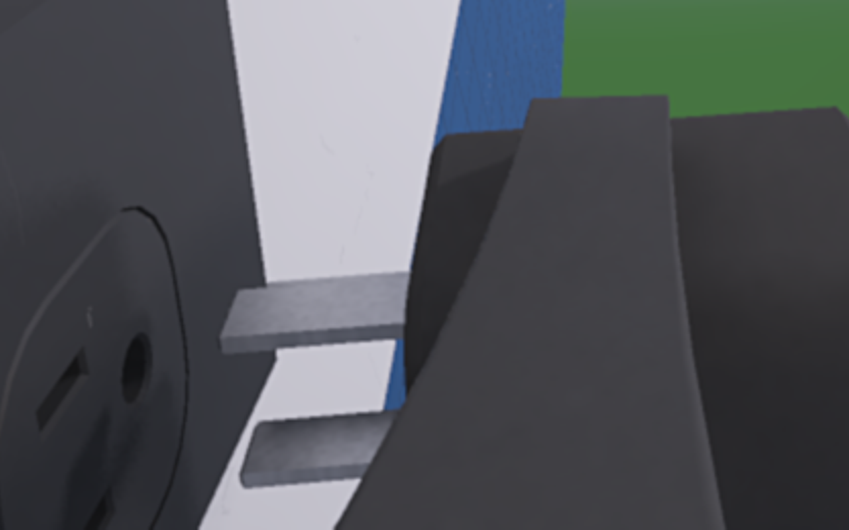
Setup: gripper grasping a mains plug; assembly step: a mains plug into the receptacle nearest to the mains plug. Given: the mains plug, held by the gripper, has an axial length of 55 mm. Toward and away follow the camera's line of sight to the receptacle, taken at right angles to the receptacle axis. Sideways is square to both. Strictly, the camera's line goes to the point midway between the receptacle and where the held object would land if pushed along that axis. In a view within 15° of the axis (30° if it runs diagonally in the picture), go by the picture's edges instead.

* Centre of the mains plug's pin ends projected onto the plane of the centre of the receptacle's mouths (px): (151, 352)
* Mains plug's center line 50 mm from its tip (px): (830, 302)
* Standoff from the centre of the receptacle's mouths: 8.5 mm
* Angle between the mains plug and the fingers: 96 deg
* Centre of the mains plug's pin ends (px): (250, 350)
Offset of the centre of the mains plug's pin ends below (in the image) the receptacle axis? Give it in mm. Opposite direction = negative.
-5.0
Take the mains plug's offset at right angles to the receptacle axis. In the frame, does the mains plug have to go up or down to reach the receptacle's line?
It has to go down in the frame.
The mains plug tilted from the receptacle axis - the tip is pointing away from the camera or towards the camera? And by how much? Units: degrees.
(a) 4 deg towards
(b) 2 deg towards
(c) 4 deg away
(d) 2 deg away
a
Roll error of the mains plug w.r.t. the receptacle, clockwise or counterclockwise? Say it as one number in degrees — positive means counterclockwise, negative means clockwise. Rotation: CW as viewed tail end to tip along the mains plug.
0
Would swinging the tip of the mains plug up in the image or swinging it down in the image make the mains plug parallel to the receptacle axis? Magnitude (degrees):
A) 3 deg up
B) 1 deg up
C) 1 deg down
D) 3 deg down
A
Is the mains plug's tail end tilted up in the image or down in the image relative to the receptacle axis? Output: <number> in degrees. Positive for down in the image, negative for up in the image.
-3
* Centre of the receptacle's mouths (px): (107, 418)
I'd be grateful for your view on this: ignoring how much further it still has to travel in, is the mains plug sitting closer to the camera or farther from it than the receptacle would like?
farther
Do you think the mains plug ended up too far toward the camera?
No
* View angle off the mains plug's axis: 76 deg
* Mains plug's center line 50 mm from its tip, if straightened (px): (841, 338)
